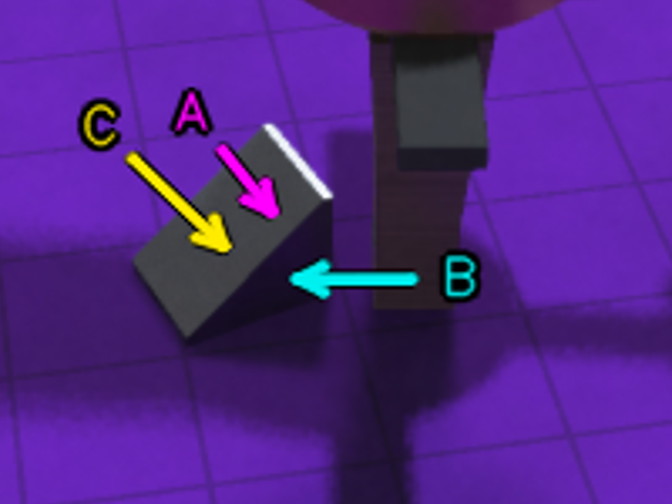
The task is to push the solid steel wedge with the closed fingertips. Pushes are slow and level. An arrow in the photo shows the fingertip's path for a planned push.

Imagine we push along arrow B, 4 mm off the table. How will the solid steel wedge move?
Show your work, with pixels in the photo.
The push goes from (412, 278) to (297, 279).
In the photo, it goes mostly left.
The center of mass is at (249, 241). Projected to the push's height, it's at (250, 261).
The push's line passes below the center of mass.
Pushing left, below the center of mass, turns it clockwise.
Answer: It slides, and turns clockwise by about 20° (seen from above).
